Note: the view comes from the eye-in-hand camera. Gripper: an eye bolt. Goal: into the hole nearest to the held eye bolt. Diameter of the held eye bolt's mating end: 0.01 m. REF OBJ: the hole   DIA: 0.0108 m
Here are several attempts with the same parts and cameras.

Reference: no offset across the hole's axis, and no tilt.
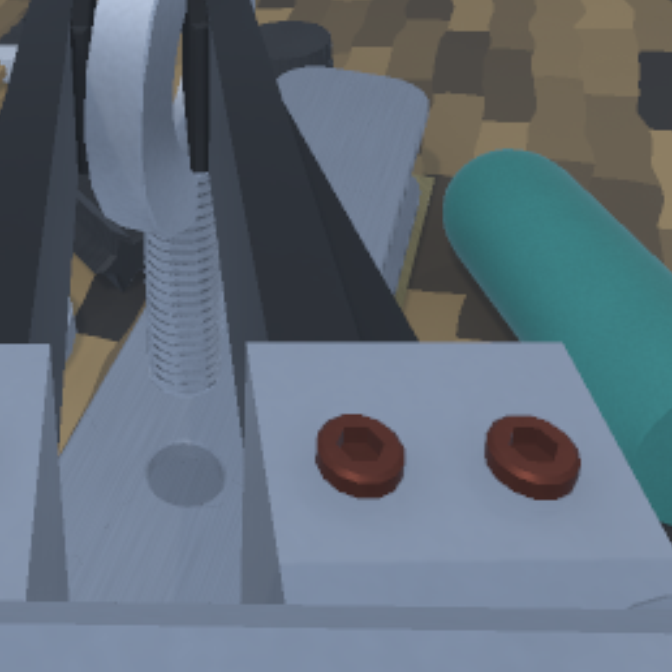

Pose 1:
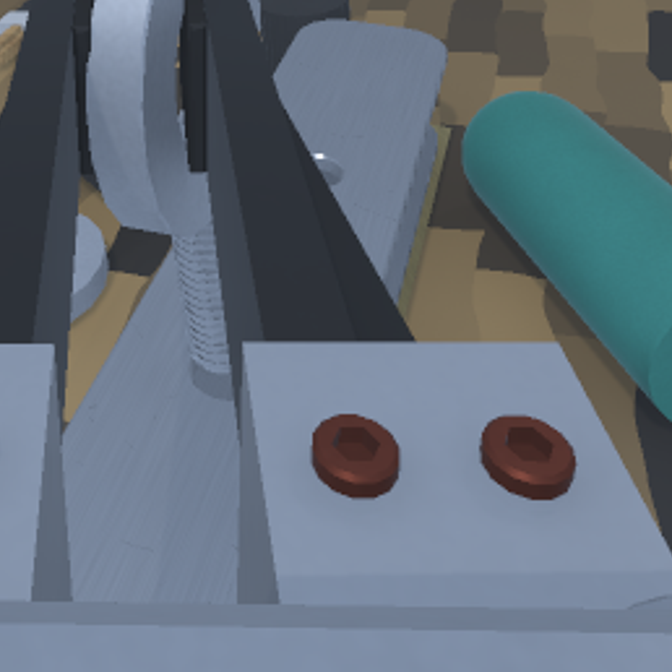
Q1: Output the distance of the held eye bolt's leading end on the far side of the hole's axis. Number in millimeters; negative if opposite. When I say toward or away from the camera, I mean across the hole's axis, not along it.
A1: -8.0
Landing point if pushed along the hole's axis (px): (224,412)

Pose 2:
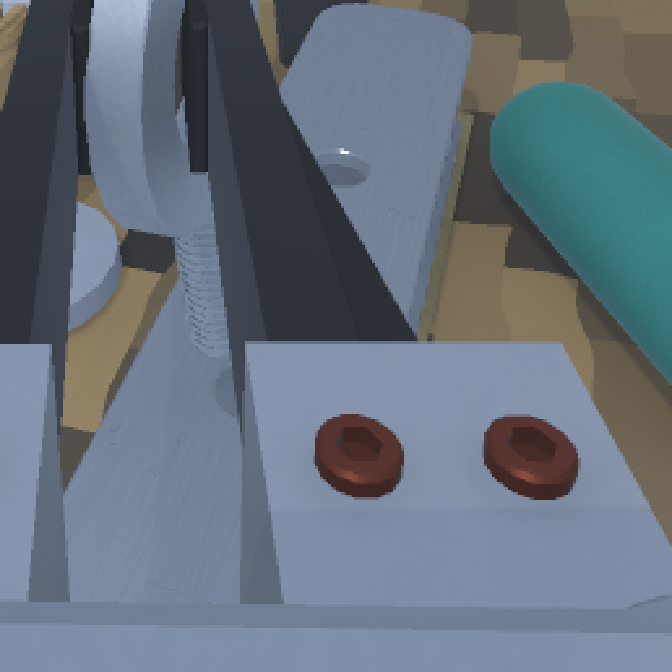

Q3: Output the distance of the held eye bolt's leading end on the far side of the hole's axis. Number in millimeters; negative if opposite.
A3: 1.6
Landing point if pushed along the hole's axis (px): (223,378)

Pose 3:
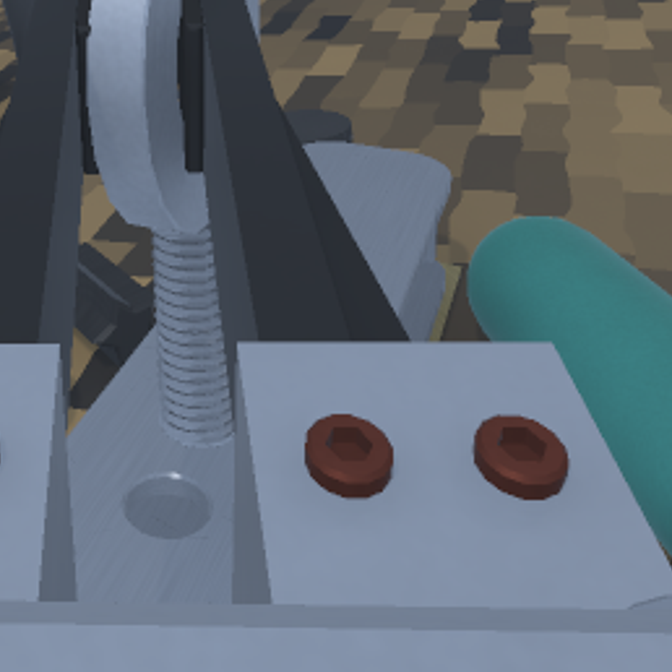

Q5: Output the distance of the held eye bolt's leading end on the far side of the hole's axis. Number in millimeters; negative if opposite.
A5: 0.0
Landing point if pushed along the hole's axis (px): (200,505)

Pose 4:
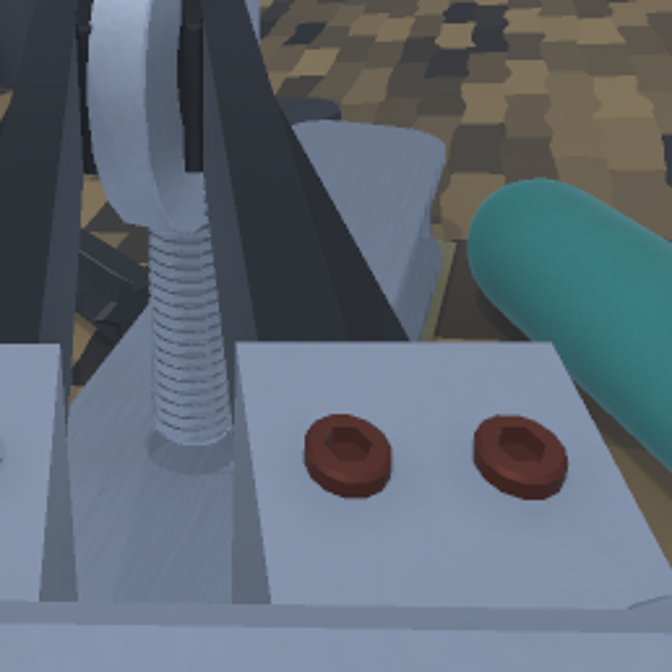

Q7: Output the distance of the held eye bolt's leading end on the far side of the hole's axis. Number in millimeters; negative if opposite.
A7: 0.0
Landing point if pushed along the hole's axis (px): (192,443)

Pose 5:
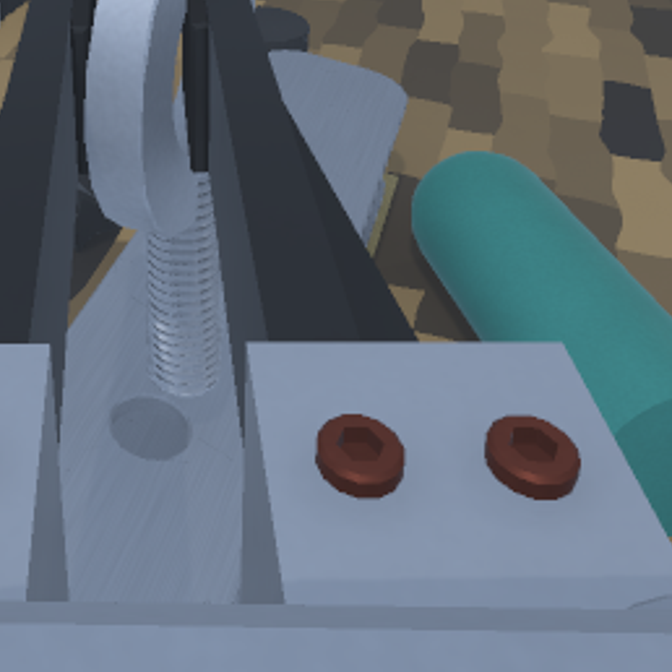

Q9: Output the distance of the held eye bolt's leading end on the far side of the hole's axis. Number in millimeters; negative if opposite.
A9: 2.0
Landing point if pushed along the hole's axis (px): (175,419)
